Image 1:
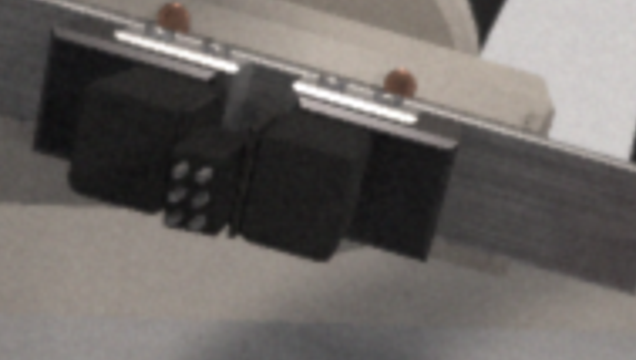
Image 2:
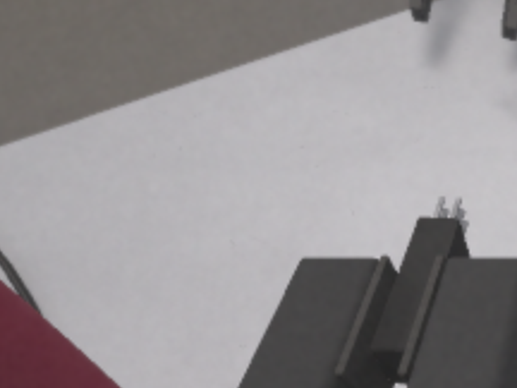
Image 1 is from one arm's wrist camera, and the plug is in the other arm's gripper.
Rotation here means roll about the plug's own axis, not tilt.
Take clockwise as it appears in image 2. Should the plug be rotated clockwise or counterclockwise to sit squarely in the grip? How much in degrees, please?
counterclockwise, 4 degrees
